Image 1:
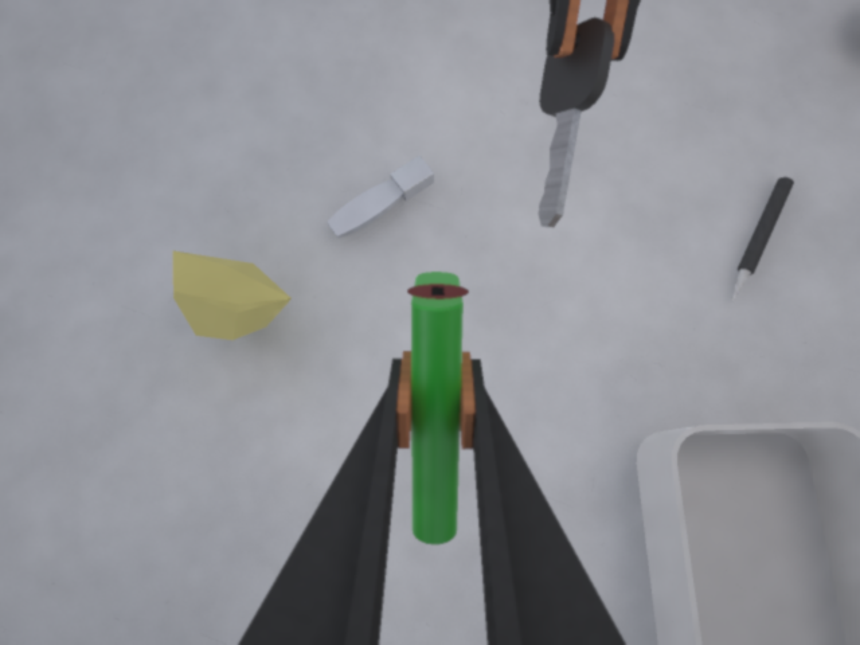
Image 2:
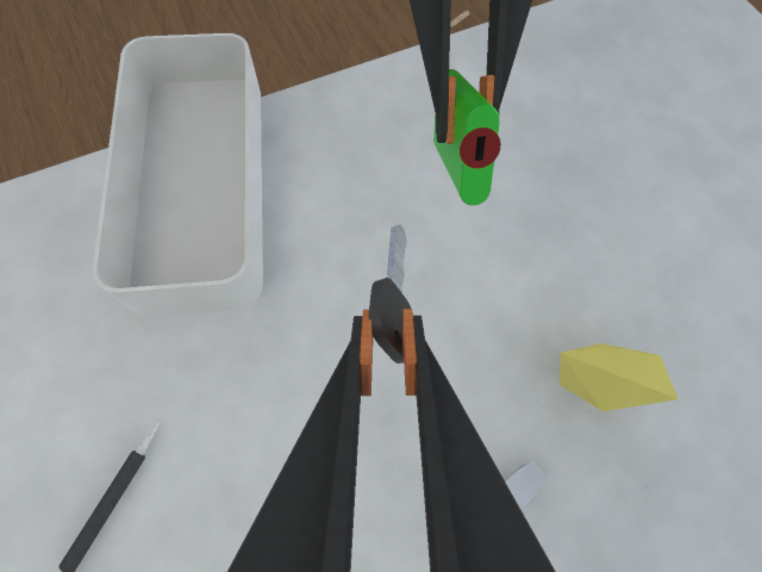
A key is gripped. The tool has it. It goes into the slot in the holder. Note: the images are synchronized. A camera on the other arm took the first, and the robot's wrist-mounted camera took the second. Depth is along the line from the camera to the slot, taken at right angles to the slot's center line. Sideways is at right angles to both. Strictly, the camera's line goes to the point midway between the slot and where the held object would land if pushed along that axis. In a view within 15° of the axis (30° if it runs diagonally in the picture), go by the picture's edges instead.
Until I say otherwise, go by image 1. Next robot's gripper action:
Tilt the key's back end 6.8° to the left and 13.7° nearer to the camera, pivoting on its tip. Roll it 28.0° clockwise, as seen from its back end. Shift the key 24 mm to the left and 24 mm nearer to the camera. Then slide it straight in.
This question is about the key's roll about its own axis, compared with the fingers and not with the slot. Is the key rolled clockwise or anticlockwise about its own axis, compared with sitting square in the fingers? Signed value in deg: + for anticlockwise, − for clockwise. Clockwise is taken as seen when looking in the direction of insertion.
27.7
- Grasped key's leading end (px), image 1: [547, 227]
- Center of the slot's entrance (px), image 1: [437, 291]
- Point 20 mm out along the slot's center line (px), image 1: [439, 194]
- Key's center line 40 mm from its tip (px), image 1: [576, 58]
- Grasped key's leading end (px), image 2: [399, 227]
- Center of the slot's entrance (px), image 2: [480, 148]
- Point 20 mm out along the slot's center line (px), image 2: [497, 172]
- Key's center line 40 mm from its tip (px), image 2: [392, 328]
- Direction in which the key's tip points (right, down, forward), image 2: [0.07, -0.75, 0.66]
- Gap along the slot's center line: 11 mm
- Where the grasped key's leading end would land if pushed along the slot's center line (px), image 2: [396, 212]
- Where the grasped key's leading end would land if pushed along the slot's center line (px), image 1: [544, 271]
